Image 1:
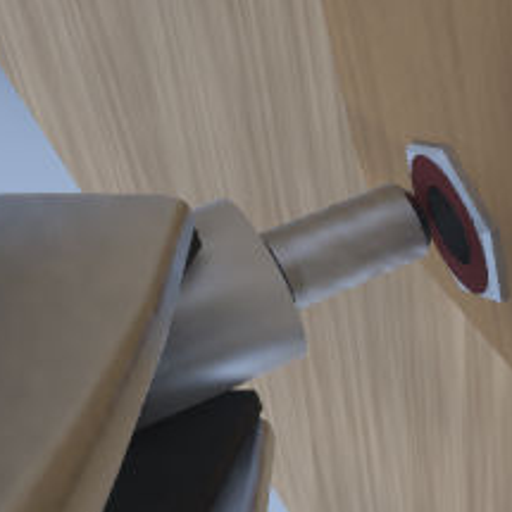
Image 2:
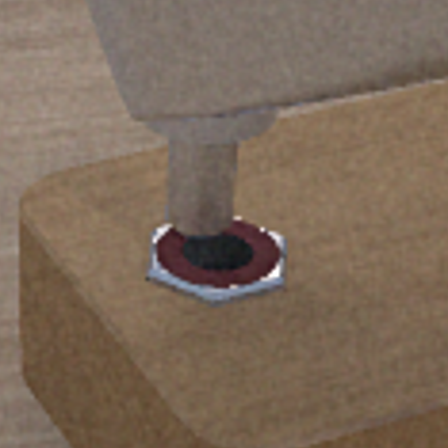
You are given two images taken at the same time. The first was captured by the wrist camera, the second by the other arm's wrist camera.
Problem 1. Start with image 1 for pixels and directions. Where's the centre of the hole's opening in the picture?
(449,225)

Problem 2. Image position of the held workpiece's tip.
(417,215)

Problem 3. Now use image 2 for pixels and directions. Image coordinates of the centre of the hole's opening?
(217,252)

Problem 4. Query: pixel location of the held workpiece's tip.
(198,225)

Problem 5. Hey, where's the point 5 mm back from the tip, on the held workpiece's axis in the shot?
(201,172)

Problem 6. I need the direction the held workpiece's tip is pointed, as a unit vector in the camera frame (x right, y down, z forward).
[-0.02, 0.69, 0.72]

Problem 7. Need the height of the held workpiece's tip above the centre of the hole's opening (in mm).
1 mm

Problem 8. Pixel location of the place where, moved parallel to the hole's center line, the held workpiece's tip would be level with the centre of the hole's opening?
(197,237)

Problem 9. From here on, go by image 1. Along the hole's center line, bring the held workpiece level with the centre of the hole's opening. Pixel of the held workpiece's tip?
(431,210)

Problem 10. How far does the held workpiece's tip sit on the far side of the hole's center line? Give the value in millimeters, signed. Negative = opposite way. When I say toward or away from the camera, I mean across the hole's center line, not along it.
2

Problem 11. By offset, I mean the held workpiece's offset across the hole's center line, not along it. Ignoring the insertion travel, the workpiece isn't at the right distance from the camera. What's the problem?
It's too far from the camera.

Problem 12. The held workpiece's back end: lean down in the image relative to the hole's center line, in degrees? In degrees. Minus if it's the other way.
1

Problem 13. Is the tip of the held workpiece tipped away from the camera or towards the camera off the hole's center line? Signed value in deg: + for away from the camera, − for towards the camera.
1
